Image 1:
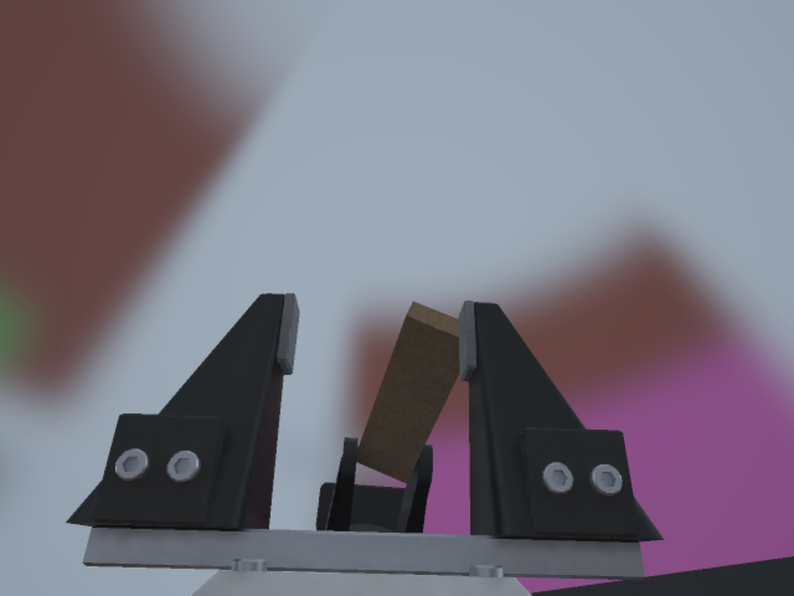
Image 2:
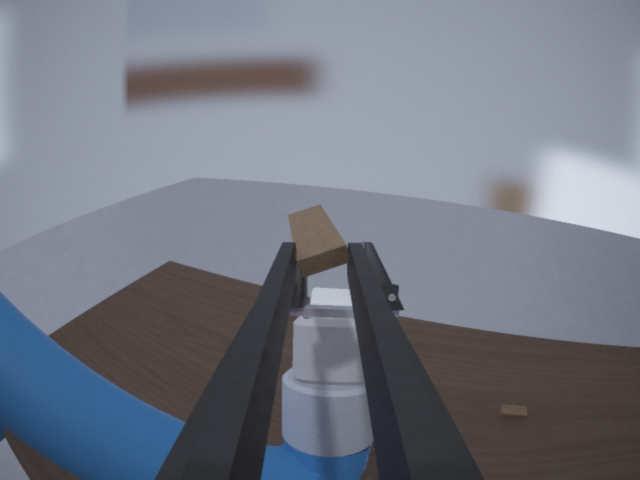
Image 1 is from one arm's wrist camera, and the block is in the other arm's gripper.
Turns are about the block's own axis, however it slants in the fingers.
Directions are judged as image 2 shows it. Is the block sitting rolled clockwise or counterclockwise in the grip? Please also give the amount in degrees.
counterclockwise, 16.7°
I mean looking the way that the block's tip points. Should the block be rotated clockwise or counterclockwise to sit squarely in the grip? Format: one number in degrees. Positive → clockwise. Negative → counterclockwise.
+16.7
